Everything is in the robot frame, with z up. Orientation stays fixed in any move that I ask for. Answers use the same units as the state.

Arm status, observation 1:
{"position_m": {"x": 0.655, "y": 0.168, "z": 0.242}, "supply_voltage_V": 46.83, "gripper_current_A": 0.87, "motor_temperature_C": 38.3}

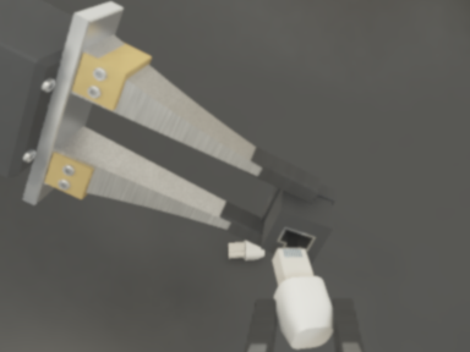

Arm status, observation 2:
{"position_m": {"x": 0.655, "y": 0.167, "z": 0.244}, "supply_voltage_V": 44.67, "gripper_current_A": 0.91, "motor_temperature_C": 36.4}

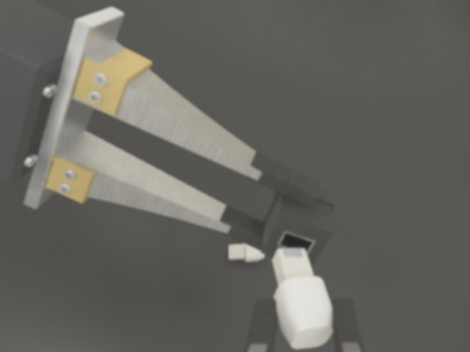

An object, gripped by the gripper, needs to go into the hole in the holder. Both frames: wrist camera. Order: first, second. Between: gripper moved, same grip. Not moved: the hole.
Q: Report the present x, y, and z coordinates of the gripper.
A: {"x": 0.655, "y": 0.167, "z": 0.244}

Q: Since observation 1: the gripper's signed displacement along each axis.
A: {"x": 0.000, "y": -0.001, "z": 0.002}
